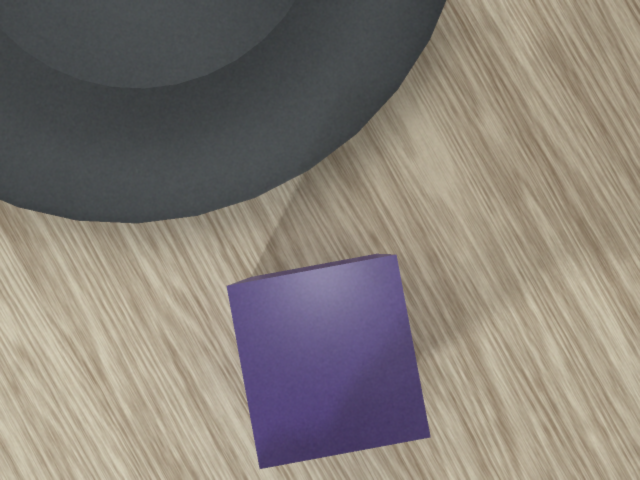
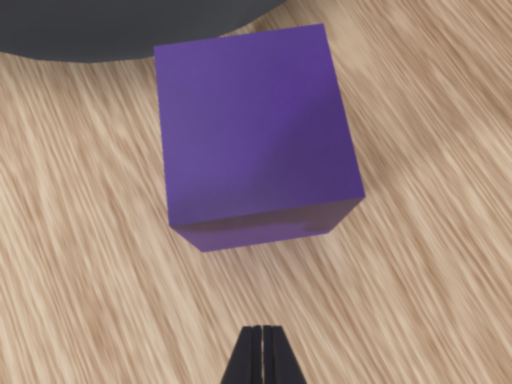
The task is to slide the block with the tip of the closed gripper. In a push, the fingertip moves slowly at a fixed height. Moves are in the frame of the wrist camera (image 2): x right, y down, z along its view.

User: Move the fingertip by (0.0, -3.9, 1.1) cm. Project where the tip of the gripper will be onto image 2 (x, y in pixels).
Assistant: (261, 195)

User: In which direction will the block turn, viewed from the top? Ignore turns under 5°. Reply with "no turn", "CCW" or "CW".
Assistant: no turn

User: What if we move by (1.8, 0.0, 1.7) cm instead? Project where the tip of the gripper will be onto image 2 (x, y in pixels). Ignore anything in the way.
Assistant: (316, 316)
